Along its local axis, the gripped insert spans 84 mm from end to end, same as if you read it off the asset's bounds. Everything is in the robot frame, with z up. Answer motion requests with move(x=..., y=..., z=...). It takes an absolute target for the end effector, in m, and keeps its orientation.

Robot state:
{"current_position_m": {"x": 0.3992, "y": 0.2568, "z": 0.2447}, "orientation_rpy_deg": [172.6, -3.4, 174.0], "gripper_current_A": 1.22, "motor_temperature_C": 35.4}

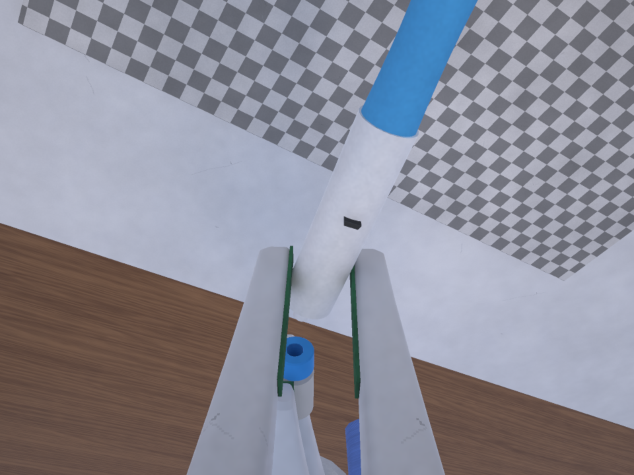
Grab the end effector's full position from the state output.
{"x": 0.3992, "y": 0.2568, "z": 0.2447}
